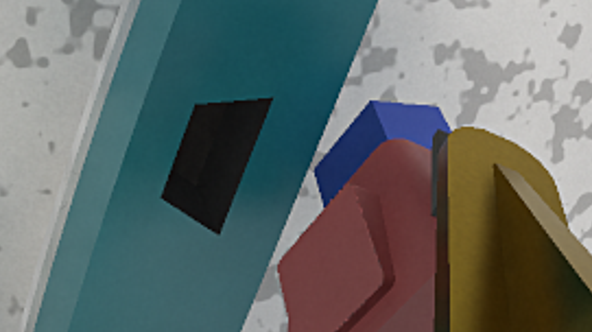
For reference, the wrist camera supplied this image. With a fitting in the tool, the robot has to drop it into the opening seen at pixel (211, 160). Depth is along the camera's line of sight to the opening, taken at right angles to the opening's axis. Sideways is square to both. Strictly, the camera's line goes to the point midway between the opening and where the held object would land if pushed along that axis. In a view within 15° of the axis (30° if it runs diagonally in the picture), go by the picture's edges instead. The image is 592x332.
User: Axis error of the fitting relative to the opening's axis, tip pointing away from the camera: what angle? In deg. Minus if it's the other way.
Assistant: -6
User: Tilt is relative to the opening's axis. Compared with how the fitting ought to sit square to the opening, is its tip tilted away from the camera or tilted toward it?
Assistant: Toward it
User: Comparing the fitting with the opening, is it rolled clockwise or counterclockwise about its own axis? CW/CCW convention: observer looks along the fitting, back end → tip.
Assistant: clockwise
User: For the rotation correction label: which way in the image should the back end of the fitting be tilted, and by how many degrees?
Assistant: Right, 14°
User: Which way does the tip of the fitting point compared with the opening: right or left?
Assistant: Right
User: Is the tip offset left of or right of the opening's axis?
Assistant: right
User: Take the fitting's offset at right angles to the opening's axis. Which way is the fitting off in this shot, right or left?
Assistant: It's off to the right.
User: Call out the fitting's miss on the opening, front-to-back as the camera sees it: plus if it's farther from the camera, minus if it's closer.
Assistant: +12.3 mm
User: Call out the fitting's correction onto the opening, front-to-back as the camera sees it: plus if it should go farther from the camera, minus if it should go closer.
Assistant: -12.3 mm
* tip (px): (366, 145)
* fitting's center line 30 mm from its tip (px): (422, 284)
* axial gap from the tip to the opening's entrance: 3.0 mm
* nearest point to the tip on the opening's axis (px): (216, 169)
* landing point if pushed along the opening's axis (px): (359, 137)
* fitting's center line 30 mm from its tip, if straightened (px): (462, 240)
